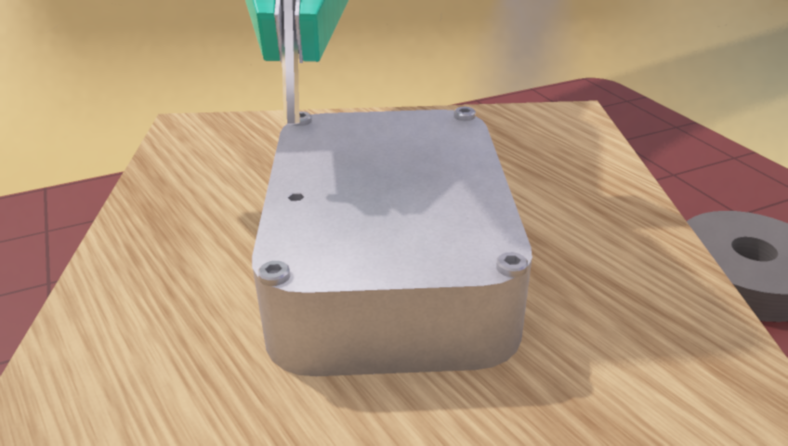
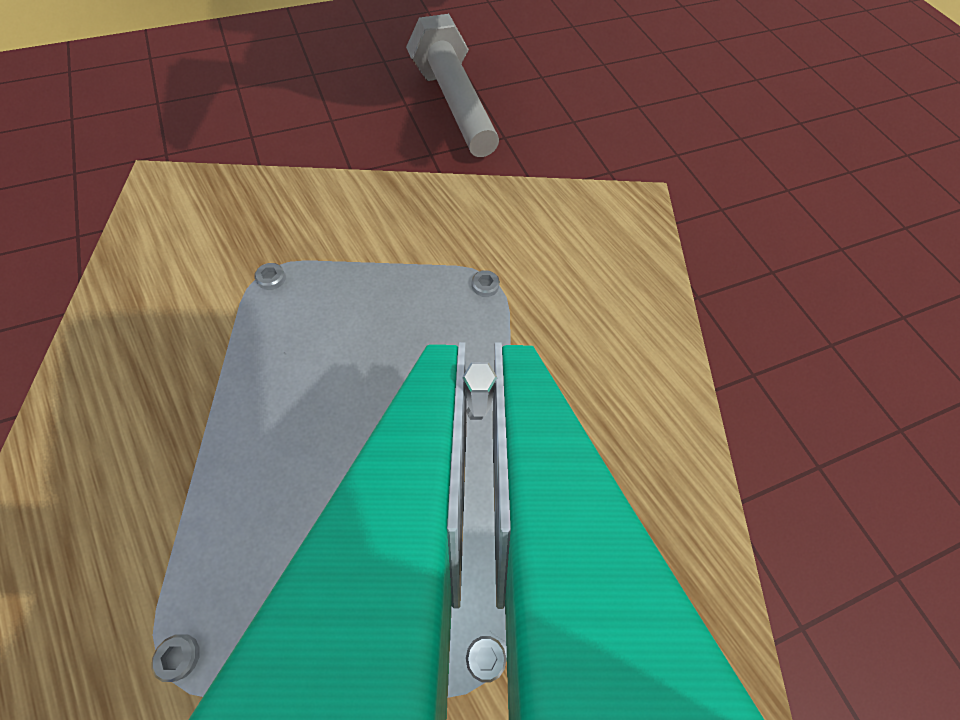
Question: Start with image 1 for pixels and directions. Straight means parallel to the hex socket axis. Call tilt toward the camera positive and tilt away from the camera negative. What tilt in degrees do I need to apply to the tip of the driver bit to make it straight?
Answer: -16°
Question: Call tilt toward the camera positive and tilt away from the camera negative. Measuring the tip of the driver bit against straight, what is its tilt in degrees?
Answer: +16°
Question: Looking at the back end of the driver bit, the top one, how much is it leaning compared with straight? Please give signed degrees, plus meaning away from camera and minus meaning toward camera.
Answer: +16°
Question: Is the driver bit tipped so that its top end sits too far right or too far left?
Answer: right
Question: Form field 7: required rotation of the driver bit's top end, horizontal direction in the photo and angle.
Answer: Left, 5°
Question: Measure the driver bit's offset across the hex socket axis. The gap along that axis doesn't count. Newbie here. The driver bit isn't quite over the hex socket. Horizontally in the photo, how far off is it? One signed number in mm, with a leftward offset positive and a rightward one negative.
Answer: -0.8 mm
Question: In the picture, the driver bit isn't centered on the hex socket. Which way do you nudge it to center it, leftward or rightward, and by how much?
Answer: Leftward, 0.8 mm
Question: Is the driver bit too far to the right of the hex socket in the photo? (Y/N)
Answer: Y
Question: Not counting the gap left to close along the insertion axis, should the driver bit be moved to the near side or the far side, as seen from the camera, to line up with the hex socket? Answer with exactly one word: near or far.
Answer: near
